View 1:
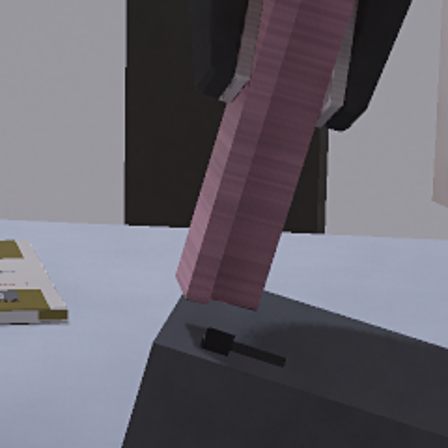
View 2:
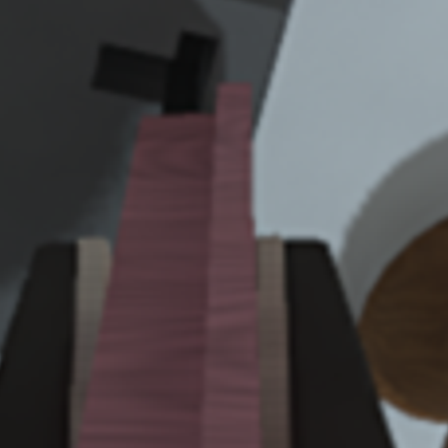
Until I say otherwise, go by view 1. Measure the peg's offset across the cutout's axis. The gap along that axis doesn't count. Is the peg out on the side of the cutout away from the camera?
Yes
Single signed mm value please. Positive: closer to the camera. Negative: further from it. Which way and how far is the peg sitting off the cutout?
-3.4
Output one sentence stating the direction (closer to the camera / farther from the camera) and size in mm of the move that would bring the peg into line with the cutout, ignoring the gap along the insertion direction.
Move it 3.4 mm closer to the camera.
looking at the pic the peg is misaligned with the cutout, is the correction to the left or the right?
to the right
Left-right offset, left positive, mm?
6.6 mm
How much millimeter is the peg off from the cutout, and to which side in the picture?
6.6 mm to the left
